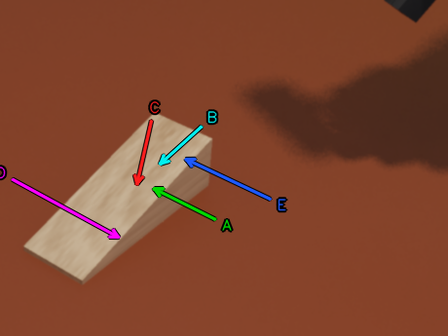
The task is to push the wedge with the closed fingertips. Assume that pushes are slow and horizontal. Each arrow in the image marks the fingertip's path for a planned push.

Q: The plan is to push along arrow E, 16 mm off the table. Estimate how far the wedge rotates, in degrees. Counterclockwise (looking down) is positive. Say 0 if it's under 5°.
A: 17

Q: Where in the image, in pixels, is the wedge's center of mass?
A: (138, 187)

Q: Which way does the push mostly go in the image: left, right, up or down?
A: left

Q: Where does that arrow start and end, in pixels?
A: From (270, 198) to (186, 159)
